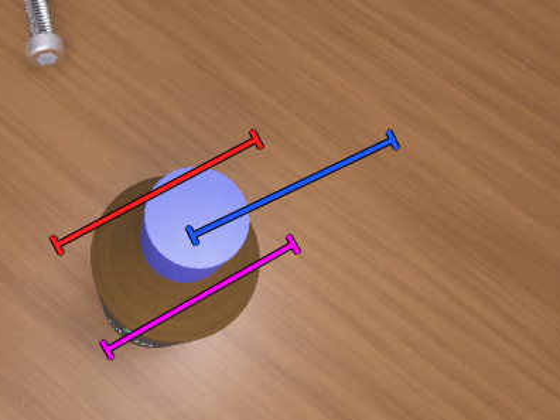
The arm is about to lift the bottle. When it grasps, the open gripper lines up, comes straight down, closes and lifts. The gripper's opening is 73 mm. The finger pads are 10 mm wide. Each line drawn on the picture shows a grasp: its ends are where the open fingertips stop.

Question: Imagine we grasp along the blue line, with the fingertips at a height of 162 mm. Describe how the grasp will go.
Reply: A finger hits the bottle on the way in.
